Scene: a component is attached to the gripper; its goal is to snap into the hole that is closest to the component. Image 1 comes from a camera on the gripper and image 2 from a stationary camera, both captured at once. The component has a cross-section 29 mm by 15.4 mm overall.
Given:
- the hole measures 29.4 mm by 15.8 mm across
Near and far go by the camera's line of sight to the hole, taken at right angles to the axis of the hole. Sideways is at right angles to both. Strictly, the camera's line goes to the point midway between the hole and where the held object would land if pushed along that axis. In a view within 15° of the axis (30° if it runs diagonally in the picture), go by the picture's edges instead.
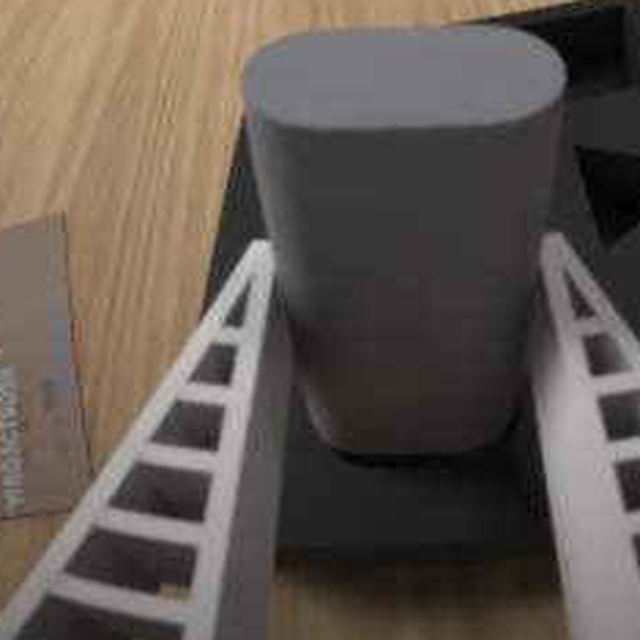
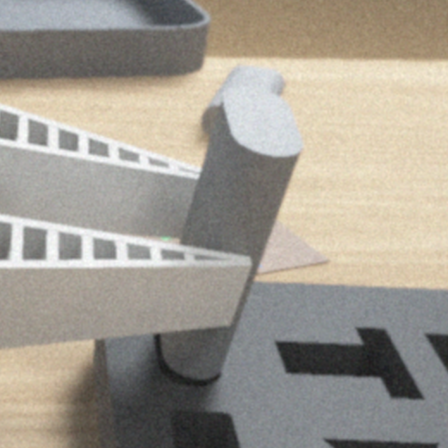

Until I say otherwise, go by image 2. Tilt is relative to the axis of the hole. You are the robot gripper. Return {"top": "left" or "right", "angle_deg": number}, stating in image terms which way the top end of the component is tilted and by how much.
{"top": "right", "angle_deg": 7}

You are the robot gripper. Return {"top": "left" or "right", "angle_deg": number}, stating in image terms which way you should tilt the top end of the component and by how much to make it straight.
{"top": "left", "angle_deg": 7}

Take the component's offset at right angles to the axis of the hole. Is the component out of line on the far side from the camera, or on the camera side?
On the far side from the camera, 0.9 mm.

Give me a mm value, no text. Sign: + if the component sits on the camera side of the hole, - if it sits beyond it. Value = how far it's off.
-0.9

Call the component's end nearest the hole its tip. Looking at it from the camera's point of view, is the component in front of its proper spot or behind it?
behind

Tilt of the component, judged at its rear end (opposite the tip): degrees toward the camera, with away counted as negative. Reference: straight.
8°
